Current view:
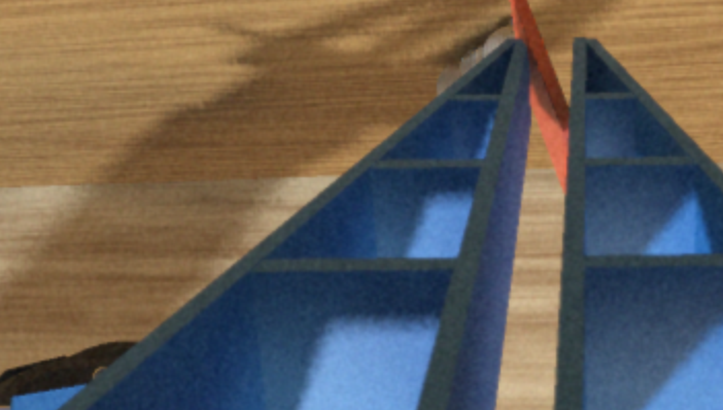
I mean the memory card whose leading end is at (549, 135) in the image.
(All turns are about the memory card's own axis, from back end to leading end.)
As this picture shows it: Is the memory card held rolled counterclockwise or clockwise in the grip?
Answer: Counterclockwise
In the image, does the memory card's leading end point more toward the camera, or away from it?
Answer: Away
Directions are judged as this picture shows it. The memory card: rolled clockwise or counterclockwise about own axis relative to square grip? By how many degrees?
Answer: Counterclockwise, 20°
